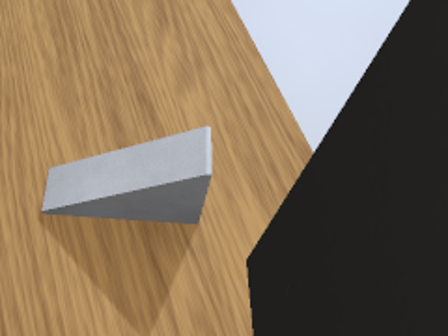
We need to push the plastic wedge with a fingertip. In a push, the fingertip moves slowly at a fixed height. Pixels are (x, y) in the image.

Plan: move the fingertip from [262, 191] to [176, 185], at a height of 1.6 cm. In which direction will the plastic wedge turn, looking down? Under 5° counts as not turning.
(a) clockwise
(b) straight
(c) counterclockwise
b
